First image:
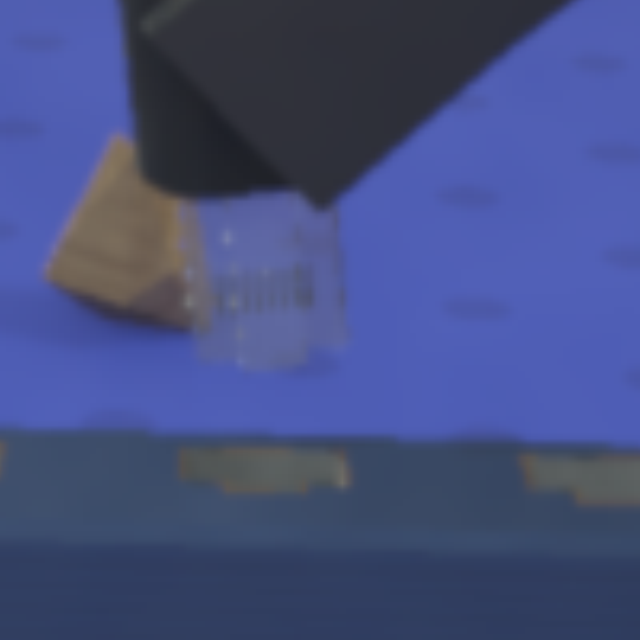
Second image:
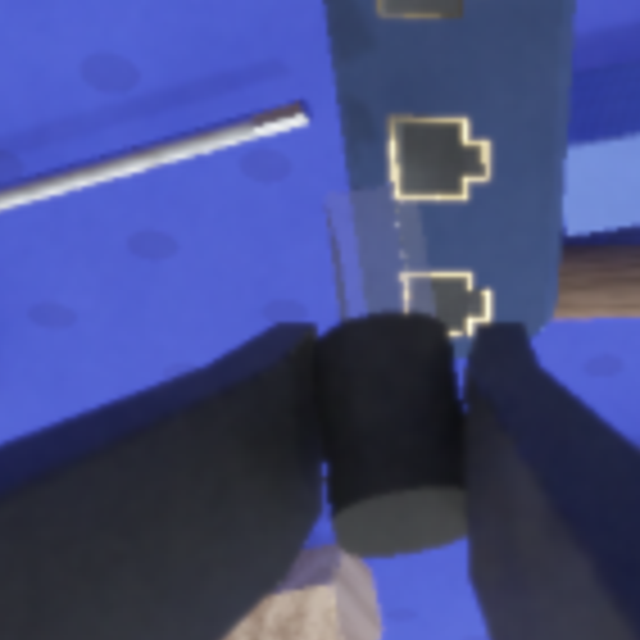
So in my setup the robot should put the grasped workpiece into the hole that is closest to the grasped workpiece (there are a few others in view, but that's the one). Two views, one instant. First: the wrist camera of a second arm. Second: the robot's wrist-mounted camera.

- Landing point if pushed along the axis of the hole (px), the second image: [371, 155]
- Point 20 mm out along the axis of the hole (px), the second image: [417, 316]
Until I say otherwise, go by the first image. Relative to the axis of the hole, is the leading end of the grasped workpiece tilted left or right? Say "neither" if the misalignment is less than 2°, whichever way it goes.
Right
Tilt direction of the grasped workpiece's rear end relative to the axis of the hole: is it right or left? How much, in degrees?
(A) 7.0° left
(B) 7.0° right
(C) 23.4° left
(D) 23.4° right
A
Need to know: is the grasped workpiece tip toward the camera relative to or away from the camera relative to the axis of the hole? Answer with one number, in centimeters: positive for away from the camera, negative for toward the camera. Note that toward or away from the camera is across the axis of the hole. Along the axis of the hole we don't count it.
0.60
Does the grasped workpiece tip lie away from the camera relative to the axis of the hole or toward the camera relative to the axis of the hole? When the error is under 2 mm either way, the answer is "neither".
Away
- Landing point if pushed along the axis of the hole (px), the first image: [265, 440]
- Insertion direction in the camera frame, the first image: [-0.02, 0.91, 0.41]
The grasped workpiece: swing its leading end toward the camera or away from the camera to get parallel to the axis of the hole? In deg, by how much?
11.6° toward
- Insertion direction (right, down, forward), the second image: [-0.01, -0.79, 0.61]
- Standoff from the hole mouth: 0.84 cm
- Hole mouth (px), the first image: [262, 466]
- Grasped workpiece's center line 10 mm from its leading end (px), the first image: [258, 220]
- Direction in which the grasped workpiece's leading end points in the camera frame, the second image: [-0.19, -0.85, 0.49]
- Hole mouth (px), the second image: [429, 158]
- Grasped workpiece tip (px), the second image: [364, 218]
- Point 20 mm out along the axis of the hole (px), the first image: [274, 211]
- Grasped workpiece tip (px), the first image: [269, 336]
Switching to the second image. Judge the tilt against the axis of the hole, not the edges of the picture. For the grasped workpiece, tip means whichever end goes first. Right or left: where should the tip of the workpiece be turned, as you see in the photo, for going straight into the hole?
right
